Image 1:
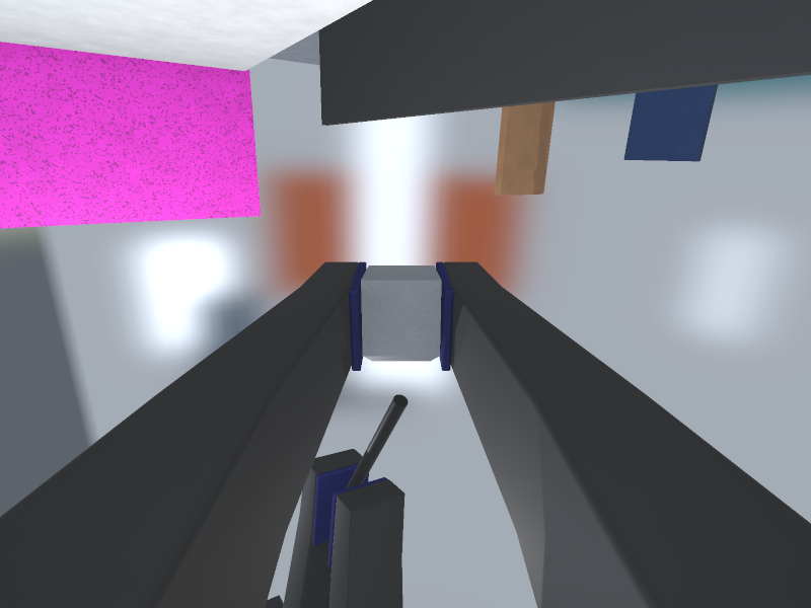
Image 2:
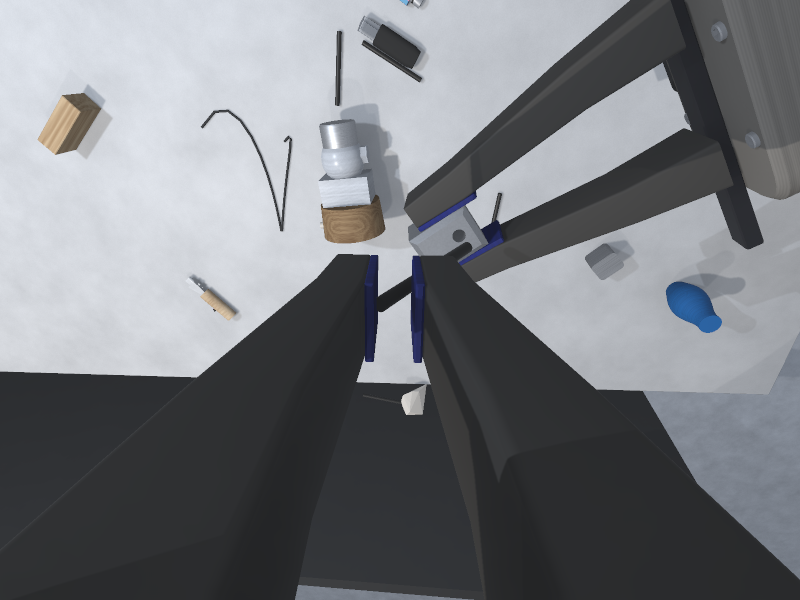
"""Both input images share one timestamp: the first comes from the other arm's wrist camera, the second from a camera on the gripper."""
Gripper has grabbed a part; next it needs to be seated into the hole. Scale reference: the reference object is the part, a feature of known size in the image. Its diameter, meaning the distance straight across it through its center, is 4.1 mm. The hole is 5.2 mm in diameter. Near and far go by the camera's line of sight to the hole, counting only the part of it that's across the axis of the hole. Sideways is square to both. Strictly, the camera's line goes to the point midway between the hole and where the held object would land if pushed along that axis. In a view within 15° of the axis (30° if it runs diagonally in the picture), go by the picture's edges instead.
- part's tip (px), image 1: (400, 400)
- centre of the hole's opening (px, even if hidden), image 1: (397, 354)
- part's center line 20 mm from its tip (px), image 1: (377, 442)
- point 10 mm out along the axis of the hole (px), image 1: (398, 389)
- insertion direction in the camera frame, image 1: [0.00, -0.97, -0.23]
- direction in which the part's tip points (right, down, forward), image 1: [0.33, -0.74, -0.59]
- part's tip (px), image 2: (467, 247)
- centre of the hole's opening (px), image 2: (459, 235)
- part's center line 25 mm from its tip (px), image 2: (434, 268)
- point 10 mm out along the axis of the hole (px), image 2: (462, 244)
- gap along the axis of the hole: 12.6 mm
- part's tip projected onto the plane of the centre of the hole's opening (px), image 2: (462, 235)
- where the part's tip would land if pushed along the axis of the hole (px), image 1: (400, 355)
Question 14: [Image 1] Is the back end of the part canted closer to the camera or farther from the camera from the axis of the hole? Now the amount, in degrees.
25.7° farther
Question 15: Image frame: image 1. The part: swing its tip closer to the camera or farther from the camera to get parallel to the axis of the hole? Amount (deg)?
25.7° farther
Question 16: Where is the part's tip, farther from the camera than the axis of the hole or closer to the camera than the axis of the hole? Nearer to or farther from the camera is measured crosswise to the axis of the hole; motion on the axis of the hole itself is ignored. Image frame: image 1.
closer
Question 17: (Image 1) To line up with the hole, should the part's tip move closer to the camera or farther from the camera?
farther
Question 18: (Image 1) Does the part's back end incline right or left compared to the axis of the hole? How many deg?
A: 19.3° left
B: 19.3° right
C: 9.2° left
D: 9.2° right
A
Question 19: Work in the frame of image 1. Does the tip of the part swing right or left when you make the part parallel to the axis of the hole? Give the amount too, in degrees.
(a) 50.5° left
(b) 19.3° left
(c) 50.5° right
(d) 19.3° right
b
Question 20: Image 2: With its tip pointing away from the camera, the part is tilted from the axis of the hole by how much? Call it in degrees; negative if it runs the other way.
16.2
